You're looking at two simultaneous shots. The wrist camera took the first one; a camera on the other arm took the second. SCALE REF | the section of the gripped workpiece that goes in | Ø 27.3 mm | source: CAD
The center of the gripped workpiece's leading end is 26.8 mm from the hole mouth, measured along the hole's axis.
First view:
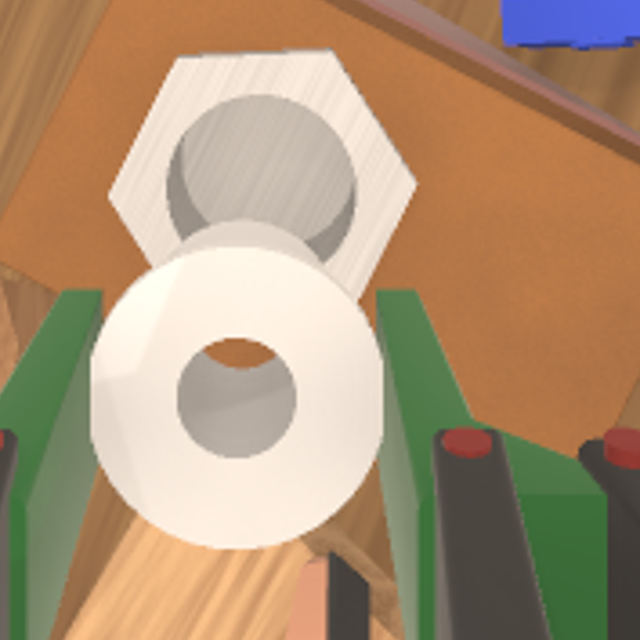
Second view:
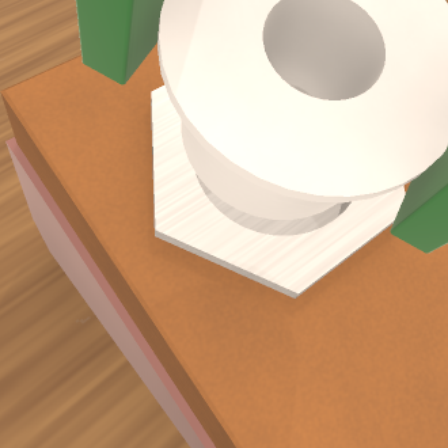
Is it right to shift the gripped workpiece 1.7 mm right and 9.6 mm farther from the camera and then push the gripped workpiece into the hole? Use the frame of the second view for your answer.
No. Tilt the gripped workpiece's rear end 4° left, pivoting on its leading end. Then make that move, and push it straight in.
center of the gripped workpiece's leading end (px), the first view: (242, 316)
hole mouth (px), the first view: (261, 190)
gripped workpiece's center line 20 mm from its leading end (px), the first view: (237, 383)
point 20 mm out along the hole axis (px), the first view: (250, 231)
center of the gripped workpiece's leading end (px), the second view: (279, 126)
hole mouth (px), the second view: (281, 151)
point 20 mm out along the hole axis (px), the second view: (303, 99)
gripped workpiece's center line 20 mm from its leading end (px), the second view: (316, 59)
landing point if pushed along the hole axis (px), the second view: (253, 194)
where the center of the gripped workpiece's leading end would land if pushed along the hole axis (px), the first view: (257, 249)
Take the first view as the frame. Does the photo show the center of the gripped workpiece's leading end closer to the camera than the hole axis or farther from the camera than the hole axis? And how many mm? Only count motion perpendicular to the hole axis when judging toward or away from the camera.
farther, 9.6 mm
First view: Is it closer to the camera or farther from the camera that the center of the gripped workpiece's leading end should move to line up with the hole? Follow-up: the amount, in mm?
closer, 9.6 mm
